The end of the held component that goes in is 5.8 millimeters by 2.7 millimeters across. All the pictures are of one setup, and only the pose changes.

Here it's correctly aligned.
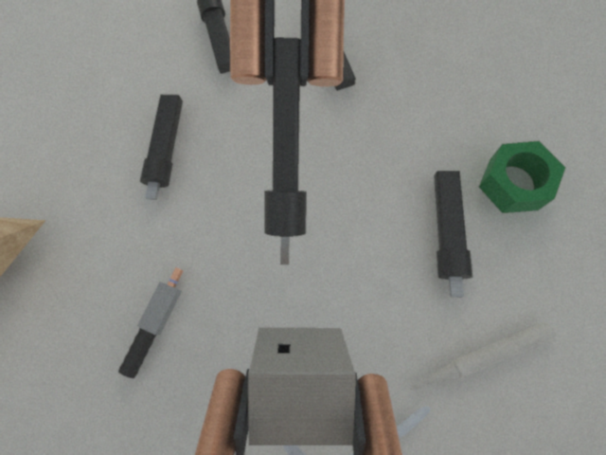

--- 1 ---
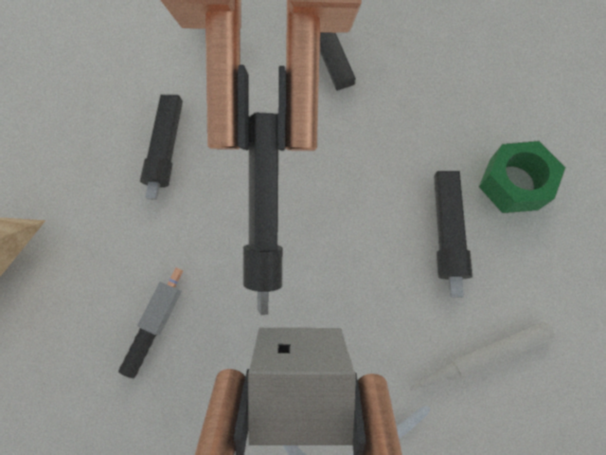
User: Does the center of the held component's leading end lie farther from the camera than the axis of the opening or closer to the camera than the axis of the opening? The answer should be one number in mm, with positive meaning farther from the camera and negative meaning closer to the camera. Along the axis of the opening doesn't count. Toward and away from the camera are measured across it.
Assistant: 8.5
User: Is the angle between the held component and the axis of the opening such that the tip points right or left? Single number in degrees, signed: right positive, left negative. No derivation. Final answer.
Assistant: 0
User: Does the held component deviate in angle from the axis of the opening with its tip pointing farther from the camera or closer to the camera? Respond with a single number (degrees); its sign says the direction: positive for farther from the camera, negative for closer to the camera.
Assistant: 0
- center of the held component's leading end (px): (262, 312)
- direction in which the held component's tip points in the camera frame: [-0.02, 0.99, 0.14]
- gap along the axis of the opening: 9.3 mm

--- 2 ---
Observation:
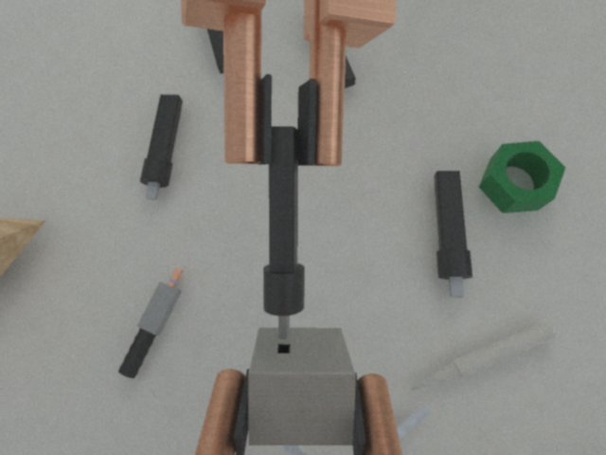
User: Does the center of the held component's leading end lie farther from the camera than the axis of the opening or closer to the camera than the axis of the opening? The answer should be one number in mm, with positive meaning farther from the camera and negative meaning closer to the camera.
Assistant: -0.1
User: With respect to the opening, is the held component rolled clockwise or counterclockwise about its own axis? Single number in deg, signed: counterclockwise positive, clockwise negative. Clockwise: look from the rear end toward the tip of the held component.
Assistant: -7
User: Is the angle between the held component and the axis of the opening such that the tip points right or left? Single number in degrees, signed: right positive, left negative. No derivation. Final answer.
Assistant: 1
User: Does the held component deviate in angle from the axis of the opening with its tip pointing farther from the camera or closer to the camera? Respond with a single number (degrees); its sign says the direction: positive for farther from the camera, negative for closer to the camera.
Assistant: 0
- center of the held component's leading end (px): (284, 335)
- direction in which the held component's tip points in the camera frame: [-0.01, 0.99, 0.14]
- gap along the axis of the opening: 4.4 mm

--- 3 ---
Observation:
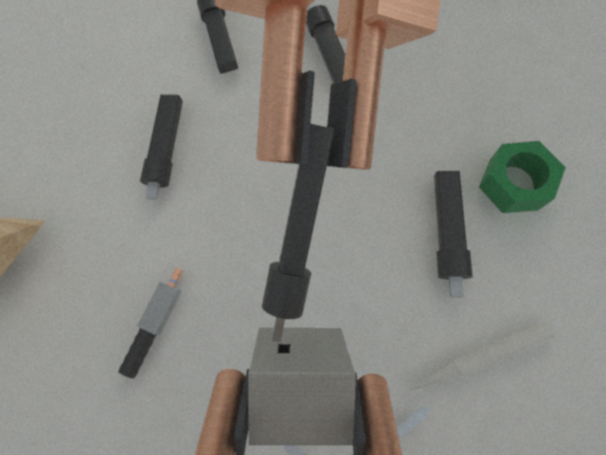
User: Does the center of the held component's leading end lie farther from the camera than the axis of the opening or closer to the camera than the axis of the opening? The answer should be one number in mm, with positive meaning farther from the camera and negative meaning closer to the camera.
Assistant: -4.1
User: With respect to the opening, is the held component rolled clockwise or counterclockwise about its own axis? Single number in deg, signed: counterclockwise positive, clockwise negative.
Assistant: 1
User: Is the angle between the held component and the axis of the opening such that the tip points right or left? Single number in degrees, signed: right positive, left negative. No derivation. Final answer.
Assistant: -11
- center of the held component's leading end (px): (276, 337)
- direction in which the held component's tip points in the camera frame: [-0.20, 0.97, 0.13]
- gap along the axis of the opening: 5.4 mm

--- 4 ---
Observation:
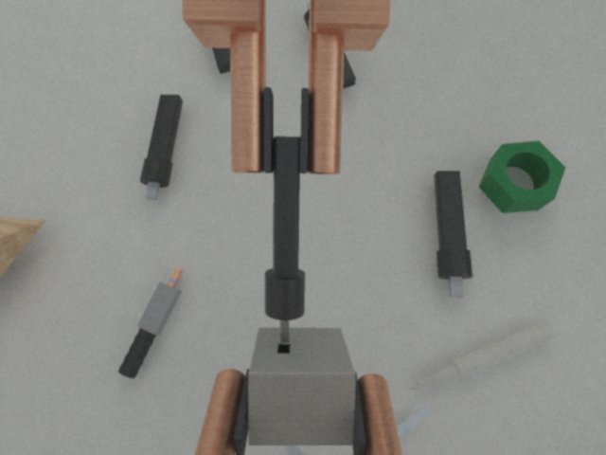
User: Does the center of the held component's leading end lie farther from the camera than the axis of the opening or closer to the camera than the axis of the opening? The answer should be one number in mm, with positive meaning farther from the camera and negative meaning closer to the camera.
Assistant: 3.1
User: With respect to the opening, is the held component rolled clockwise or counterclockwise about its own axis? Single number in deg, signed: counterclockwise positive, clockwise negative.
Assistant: 5
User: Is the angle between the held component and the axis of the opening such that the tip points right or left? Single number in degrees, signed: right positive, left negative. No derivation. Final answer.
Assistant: 0
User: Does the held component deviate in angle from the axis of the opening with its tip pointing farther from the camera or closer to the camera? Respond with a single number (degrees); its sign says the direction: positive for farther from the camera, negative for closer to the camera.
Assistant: 0
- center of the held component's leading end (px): (284, 339)
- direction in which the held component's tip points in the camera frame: [-0.02, 0.99, 0.14]
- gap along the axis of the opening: 1.9 mm

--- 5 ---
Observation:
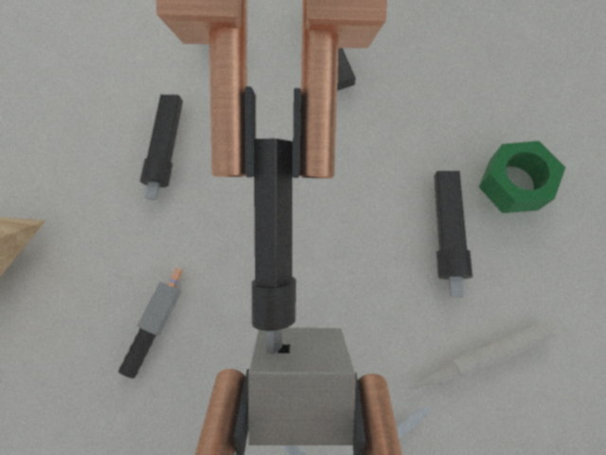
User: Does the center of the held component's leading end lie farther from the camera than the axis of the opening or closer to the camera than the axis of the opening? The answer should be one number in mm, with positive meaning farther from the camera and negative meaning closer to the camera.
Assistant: -2.6
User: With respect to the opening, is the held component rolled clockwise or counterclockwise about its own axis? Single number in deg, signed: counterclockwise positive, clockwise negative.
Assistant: -26
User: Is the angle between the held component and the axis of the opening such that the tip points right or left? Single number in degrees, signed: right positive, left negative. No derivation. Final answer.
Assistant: 1
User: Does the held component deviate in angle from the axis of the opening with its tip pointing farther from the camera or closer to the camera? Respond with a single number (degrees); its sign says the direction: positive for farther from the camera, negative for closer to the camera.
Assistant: 0
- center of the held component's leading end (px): (274, 350)
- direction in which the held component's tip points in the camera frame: [-0.01, 0.99, 0.14]
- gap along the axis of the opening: 0.7 mm

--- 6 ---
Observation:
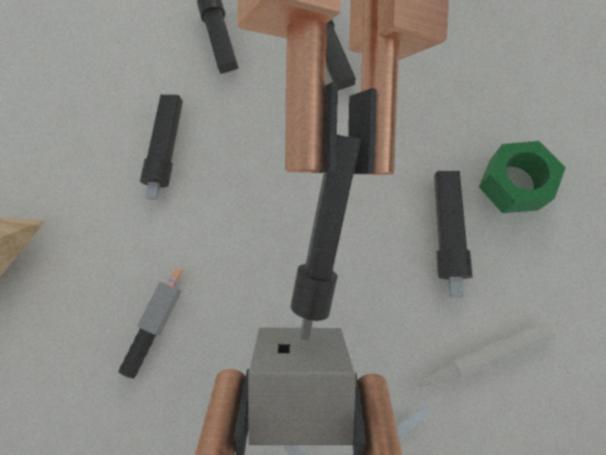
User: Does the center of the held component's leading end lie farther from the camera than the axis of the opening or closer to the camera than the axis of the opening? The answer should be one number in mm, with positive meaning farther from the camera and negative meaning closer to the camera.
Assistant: 2.5
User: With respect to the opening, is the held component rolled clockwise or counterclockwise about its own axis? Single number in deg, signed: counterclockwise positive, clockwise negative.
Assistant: 1
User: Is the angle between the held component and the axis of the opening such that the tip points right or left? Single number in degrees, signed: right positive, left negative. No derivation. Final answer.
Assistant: -10
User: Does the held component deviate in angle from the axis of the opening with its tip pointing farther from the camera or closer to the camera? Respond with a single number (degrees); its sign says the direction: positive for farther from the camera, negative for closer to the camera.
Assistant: 4
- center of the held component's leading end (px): (304, 336)
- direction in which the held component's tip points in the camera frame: [-0.19, 0.96, 0.21]
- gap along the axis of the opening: 3.3 mm

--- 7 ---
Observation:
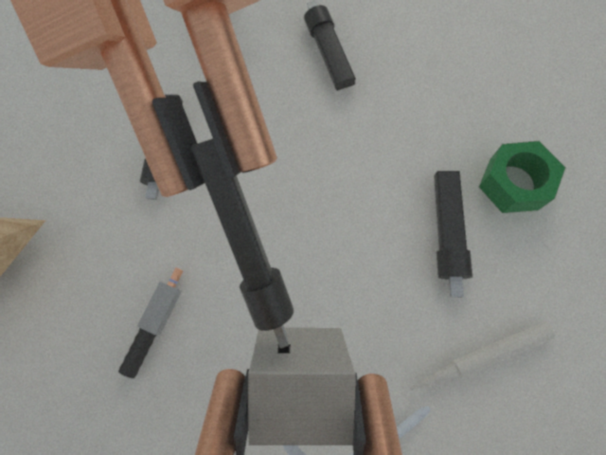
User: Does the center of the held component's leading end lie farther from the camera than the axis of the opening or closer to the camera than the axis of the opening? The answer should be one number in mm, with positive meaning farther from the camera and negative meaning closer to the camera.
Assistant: -3.5
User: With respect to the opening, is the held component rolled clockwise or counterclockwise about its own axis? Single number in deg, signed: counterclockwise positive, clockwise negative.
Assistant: 3
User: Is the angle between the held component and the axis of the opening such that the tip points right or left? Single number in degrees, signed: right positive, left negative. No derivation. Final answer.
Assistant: 19
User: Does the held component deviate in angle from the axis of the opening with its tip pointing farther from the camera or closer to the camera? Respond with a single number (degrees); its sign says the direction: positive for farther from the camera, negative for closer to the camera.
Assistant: 7
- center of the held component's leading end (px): (284, 342)
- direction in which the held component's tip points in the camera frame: [0.31, 0.91, 0.26]
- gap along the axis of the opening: 3.7 mm
